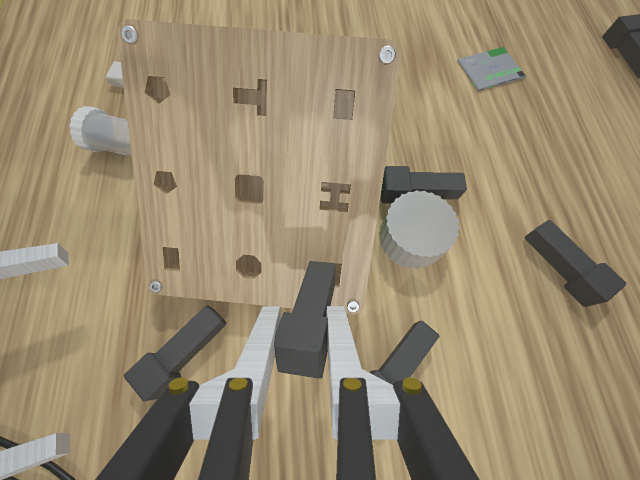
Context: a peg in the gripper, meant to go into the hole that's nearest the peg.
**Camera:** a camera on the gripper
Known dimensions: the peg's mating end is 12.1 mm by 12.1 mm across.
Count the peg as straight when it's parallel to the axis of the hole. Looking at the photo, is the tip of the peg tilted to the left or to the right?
To the right.

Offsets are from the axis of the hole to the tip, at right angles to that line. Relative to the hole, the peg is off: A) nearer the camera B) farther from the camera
A

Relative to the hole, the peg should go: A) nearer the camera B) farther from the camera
B

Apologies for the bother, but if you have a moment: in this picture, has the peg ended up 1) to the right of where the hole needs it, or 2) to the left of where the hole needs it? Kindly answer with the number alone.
2

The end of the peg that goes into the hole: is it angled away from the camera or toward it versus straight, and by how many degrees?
Toward the camera, 14.8°

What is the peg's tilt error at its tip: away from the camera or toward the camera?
The tip is off by 14.8° toward the camera.

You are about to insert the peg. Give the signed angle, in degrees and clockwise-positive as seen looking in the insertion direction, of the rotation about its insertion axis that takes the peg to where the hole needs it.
+4.7°
